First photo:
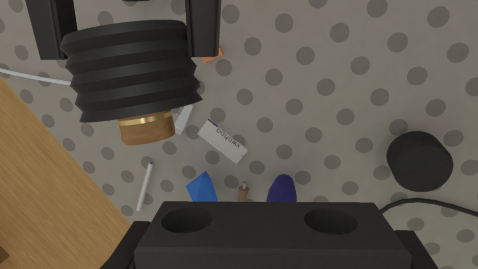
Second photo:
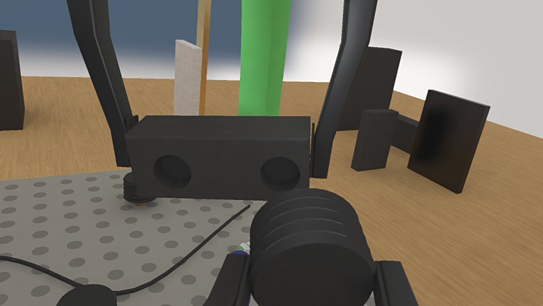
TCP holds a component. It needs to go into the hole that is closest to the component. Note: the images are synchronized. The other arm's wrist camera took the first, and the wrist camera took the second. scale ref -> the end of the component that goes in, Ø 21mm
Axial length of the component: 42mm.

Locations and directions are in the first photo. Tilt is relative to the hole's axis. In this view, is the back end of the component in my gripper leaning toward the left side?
Yes
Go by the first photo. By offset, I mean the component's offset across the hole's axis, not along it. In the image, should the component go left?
No
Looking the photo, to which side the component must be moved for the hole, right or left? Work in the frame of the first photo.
Right
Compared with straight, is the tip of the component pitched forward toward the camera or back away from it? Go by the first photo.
The tip is pitched forward toward the camera.
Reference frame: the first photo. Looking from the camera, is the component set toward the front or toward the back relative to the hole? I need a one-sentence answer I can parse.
It is set toward the back.
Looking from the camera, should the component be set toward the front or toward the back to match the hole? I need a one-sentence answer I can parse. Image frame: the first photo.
It should be set toward the front.
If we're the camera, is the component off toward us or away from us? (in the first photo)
away from us
